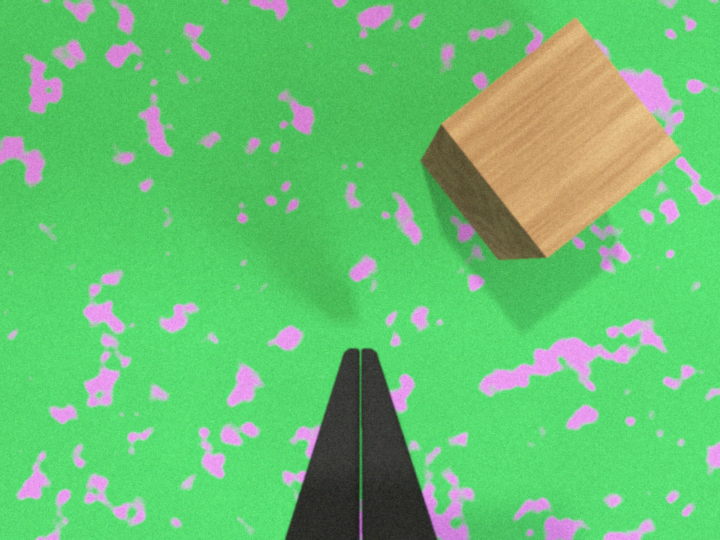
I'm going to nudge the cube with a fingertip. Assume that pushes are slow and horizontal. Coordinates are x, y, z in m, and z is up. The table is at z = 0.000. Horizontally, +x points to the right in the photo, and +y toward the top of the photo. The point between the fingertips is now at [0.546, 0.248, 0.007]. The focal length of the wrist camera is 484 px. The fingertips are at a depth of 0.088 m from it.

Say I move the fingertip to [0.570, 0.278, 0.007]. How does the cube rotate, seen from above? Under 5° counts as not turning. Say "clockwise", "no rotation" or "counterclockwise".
no rotation

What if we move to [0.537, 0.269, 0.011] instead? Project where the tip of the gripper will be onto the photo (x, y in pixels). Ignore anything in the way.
[310, 237]
